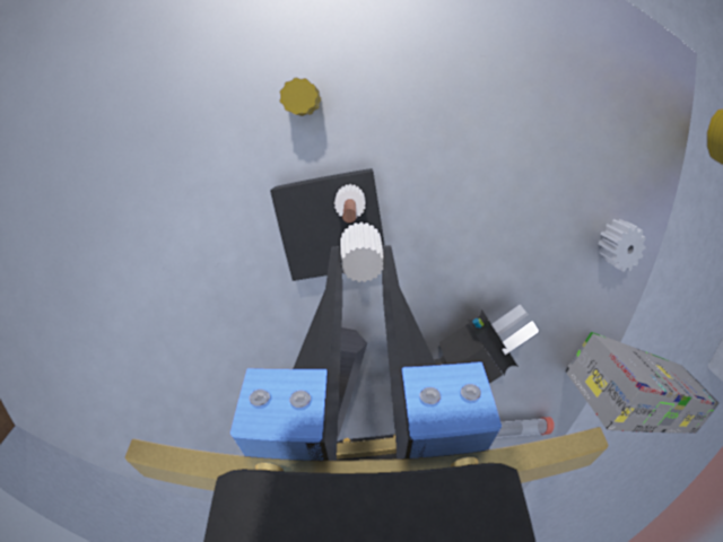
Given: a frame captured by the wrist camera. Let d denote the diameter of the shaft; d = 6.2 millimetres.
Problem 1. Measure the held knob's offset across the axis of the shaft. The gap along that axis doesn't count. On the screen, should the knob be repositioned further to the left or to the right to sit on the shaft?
It should be repositioned further to the left.
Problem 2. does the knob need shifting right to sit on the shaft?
no
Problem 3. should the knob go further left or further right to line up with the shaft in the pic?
further left
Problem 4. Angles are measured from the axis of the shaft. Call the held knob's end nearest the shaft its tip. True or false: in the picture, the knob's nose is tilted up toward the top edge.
True
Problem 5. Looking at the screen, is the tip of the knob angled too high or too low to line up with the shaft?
Too high
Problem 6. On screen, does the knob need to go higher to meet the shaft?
Yes
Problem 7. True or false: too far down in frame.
True
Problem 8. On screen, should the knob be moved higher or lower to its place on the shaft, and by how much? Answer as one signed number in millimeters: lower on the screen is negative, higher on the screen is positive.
+4.9 mm
